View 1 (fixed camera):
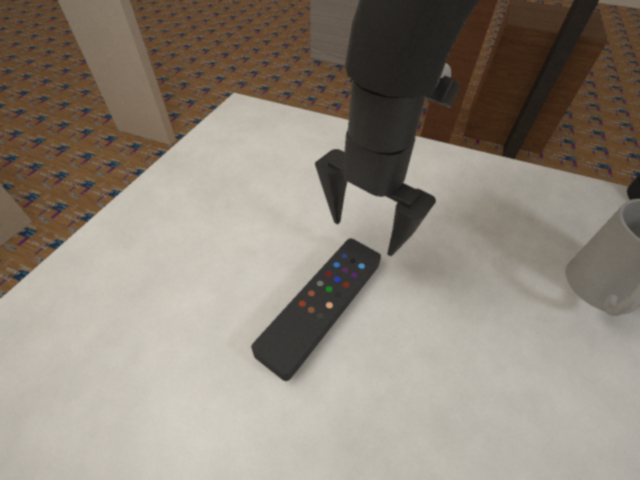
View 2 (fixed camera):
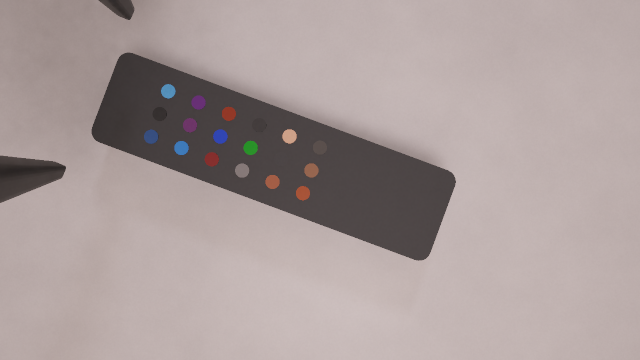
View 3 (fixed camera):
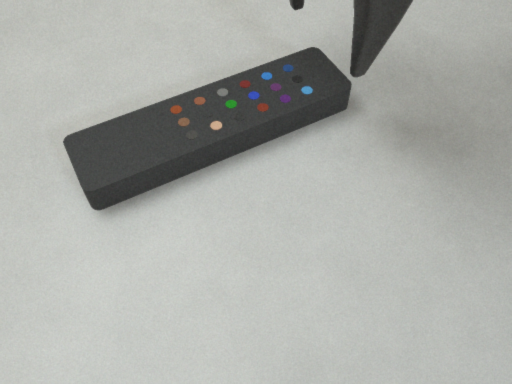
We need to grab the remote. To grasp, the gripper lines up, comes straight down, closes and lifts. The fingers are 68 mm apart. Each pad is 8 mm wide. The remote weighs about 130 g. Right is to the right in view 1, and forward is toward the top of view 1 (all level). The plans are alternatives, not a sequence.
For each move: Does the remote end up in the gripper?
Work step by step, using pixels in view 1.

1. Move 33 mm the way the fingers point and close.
Open fingertips: [337, 241] and [383, 269]
Their height above the table: 9 mm
Way in: clear.
The fingers overlap it by 9 mm from their tips.
Width at the pads: 47 mm
Once gripped, the pads press on it head-on.
Weight: about 130 g
Center of mass: [322, 301], 79 mm horizontally from the middle of where it's gripped
The pads can hold that.
Answer: Yes

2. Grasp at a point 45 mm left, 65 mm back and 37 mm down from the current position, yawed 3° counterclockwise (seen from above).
Open fingertips: [298, 287] and [348, 320]
Their height above the table: 5 mm
Way in: clear.
The fingers overlap it by 14 mm from their tips.
Width at the pads: 46 mm
Once gripped, the pads press on it head-on.
Weight: about 130 g
Center of mass: [322, 301], 1 mm horizontally from the middle of where it's gripped
The pads can hold that.
Answer: Yes
